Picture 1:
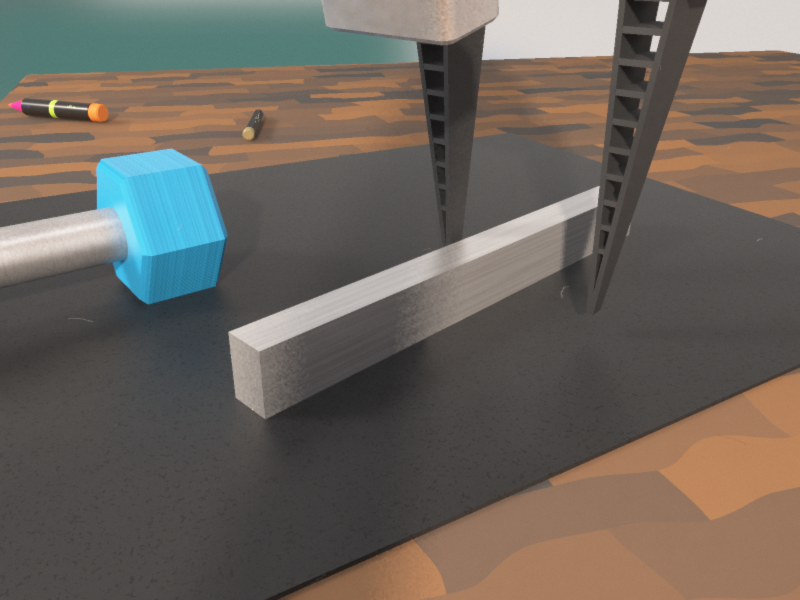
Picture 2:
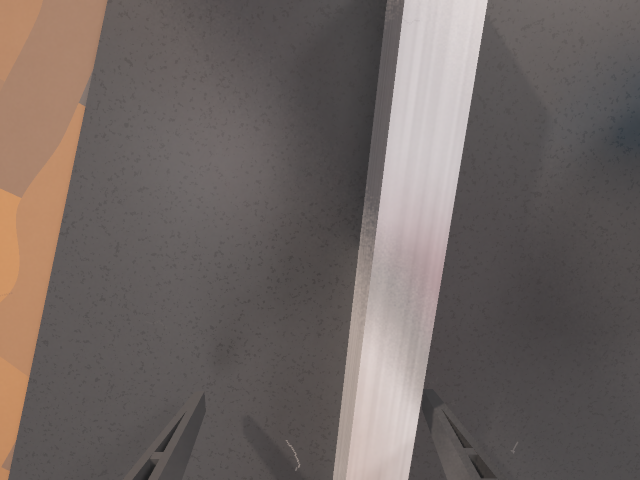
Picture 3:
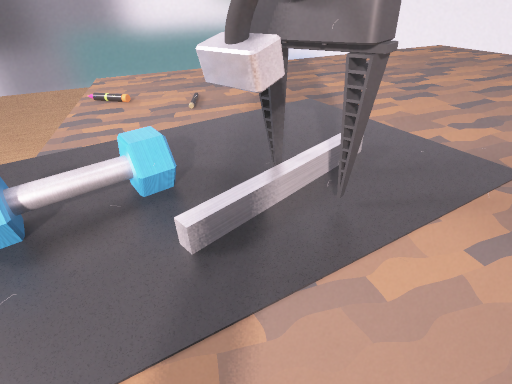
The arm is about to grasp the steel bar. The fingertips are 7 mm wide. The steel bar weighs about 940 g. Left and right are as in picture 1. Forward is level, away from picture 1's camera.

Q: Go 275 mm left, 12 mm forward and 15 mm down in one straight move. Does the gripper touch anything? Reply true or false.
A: true
